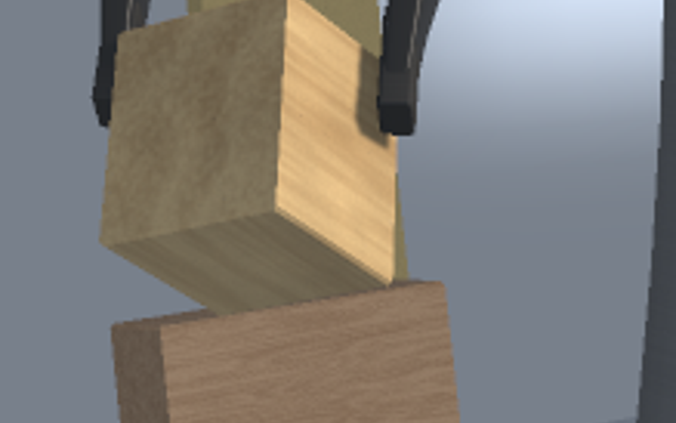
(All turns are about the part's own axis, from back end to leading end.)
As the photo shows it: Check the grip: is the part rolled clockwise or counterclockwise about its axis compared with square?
counterclockwise
